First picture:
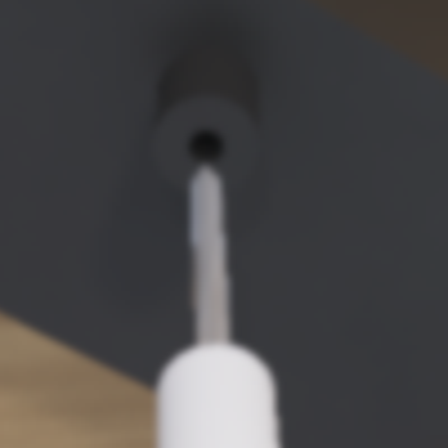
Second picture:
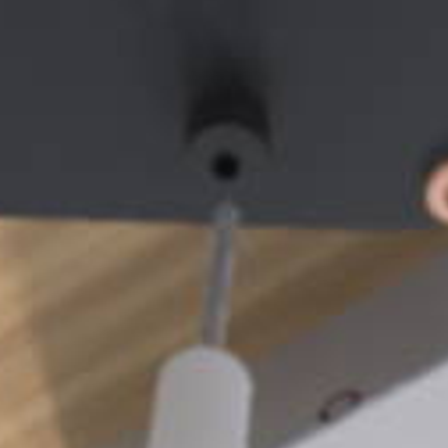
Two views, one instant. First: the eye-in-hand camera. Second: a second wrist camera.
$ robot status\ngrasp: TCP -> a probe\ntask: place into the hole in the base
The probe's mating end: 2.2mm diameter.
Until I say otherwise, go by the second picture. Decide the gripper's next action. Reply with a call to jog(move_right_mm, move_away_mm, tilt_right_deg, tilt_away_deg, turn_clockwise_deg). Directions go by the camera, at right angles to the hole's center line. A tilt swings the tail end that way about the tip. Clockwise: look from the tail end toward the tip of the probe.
jog(-0.4, -0.7, 2, -1, 0)

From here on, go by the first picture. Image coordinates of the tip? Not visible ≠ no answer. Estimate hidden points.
(205, 167)

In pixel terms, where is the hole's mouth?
(206, 146)

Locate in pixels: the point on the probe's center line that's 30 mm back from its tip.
(214, 373)

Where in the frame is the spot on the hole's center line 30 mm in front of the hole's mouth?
(197, 341)

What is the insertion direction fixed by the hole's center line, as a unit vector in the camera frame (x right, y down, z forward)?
[0.06, -0.65, 0.76]

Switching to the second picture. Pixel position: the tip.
(228, 198)

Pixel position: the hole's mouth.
(225, 166)

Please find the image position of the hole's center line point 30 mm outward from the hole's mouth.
(217, 323)

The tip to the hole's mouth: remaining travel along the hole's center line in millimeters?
5.3 mm

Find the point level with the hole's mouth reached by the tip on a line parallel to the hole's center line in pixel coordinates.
(229, 173)

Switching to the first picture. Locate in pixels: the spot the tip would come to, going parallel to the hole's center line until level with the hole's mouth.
(206, 137)
